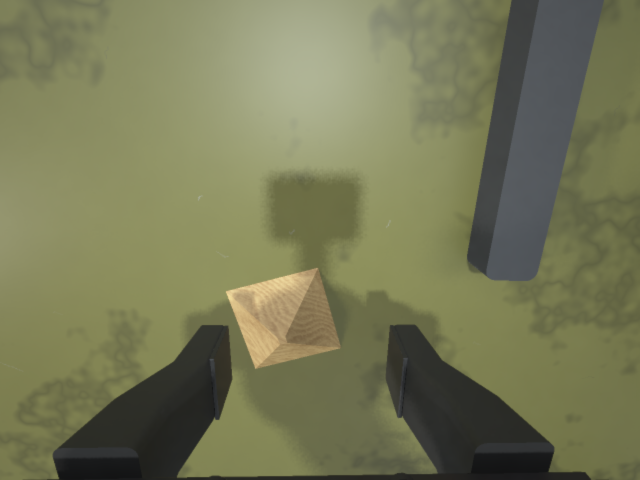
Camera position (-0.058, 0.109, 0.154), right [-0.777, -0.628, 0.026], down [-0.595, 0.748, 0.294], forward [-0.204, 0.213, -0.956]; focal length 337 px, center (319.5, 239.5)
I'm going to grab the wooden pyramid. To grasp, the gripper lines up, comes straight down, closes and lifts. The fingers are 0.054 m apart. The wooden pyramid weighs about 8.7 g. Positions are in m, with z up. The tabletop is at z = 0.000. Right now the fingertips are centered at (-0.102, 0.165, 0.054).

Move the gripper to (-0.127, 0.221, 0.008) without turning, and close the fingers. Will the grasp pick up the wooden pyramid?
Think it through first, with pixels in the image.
Open fingertips: (230, 396) and (332, 396)
Their height above the table: 0.008 m
Way in: clear.
Between the pads: nothing. They close 0.013 m to the side of it.
Answer: No
